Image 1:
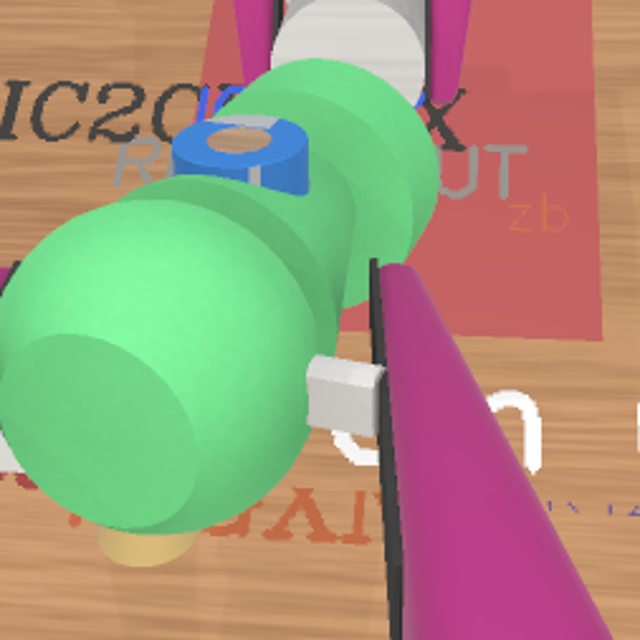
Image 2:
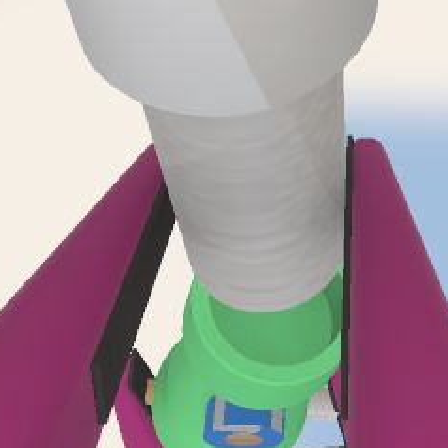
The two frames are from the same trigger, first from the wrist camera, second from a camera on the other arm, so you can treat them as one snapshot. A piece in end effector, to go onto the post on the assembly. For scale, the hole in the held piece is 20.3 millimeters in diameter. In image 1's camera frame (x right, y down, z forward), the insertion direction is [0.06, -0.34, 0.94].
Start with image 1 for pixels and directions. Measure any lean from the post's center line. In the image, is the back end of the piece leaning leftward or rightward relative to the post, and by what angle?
Leftward, 15°
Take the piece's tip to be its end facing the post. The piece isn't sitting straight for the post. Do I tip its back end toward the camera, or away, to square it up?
Toward
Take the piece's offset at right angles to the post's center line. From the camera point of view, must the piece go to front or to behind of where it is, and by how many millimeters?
To front, 3.1 mm
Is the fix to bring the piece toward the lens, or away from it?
Toward the lens, 3.1 mm.
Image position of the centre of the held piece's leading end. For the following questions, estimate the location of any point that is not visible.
(330, 165)
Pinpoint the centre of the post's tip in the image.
(347, 69)
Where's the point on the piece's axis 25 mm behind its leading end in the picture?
(240, 268)
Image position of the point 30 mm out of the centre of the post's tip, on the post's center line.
(330, 162)
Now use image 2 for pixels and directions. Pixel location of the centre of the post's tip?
(268, 236)
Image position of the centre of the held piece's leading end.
(279, 296)
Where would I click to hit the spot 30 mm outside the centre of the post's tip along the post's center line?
(284, 335)
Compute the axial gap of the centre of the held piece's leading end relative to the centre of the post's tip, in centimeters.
2.36
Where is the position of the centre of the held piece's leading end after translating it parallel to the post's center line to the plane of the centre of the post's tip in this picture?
(266, 214)
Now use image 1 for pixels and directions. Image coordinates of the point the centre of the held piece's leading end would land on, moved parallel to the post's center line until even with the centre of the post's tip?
(344, 91)
